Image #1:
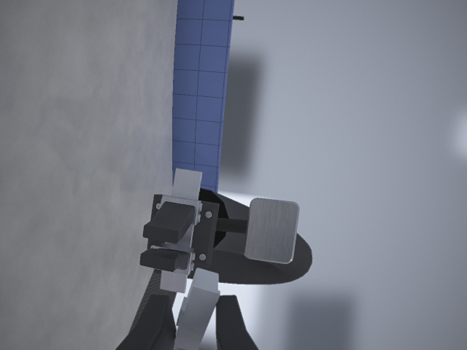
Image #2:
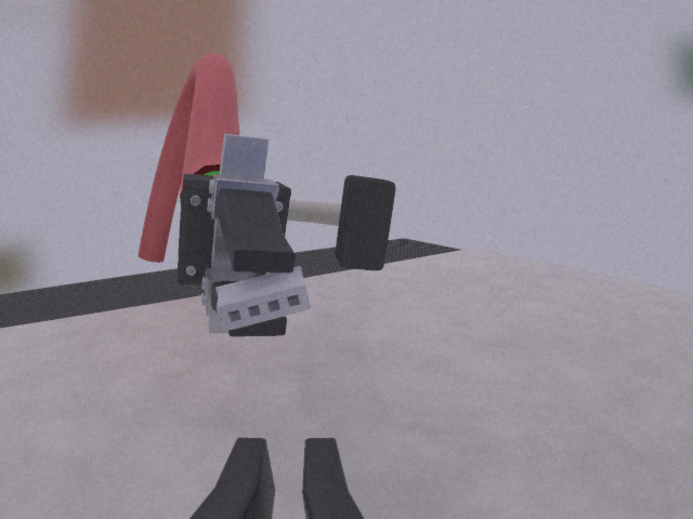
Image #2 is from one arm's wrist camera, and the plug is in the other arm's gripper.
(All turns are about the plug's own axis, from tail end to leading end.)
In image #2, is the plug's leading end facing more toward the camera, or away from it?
toward

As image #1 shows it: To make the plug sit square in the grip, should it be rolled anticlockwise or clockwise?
anticlockwise

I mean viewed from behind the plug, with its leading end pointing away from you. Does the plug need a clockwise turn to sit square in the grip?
no
